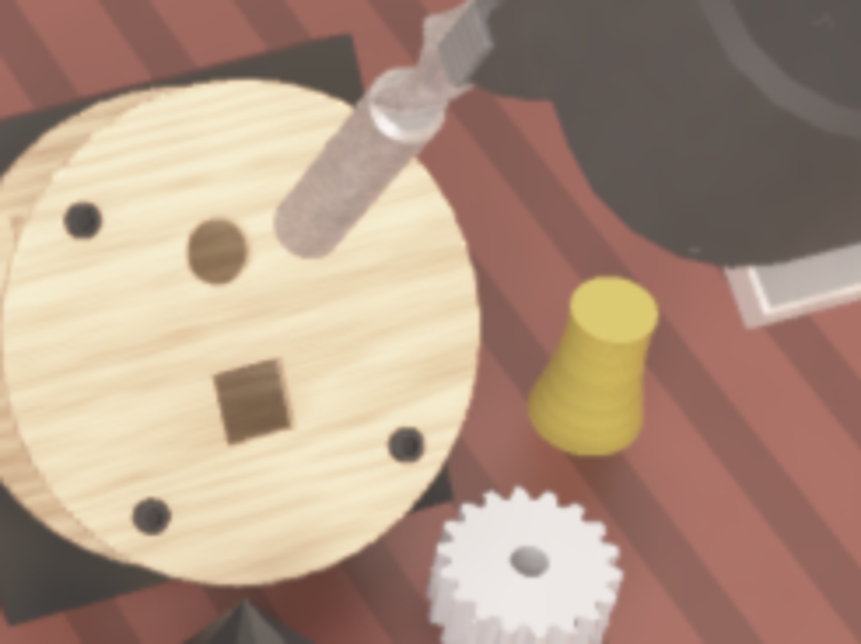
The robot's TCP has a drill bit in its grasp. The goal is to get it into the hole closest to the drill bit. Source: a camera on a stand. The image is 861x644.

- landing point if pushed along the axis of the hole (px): x=211, y=227
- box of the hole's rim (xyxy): [188, 218, 252, 285]
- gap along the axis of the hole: 42.7 mm
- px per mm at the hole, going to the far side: 5.7
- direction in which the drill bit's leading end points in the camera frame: [-0.13, 0.26, 0.96]
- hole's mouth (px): x=220, y=251

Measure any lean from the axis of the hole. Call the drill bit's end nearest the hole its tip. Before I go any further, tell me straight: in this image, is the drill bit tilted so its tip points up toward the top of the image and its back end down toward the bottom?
No
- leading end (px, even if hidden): x=306, y=228
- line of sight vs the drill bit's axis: 25.2 degrees

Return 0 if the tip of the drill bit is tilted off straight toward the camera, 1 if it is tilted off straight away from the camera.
1
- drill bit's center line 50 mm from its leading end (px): x=403, y=109

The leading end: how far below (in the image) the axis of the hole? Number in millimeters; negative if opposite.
-4.0

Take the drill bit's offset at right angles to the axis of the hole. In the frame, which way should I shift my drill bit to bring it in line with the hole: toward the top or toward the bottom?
bottom

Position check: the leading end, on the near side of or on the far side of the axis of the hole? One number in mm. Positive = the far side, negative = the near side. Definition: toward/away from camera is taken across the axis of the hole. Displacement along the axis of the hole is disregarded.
-1.6
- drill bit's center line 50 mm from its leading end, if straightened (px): x=436, y=228
